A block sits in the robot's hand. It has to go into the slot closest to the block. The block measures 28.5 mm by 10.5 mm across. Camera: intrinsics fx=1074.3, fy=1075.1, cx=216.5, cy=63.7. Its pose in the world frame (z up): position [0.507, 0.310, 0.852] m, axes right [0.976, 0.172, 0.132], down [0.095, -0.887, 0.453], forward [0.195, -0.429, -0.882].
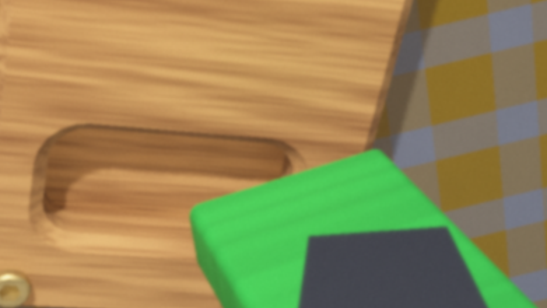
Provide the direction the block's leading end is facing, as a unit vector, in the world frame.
[-0.18, -0.09, -0.98]
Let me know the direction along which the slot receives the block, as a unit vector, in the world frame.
[0.00, 0.00, -1.00]
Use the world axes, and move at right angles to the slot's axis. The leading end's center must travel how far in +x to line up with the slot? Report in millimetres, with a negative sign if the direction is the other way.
-15
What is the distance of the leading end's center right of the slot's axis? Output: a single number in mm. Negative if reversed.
16
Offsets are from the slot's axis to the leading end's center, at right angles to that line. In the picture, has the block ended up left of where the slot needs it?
No
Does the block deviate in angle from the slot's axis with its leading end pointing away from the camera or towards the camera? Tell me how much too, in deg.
1° away
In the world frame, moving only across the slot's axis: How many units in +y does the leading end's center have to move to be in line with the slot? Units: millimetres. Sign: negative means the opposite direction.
-7
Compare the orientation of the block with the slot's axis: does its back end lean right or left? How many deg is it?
12° right
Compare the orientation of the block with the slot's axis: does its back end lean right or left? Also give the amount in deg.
12° right
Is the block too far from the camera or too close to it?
Too close to the camera, by 1 mm.
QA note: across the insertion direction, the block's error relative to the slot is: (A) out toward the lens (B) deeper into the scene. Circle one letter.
A
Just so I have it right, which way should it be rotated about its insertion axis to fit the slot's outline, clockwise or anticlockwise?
Clockwise
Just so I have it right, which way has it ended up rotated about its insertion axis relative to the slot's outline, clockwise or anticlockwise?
Anticlockwise
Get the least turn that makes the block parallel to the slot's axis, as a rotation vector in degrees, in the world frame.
[5, -11, 0]
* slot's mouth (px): (170, 196)
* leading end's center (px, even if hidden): (290, 206)
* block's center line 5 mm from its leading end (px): (305, 225)
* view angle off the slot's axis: 34°
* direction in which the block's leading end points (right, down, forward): [-0.32, -0.39, 0.86]
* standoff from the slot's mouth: 11 mm
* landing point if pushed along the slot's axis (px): (276, 164)
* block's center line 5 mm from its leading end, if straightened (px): (298, 228)
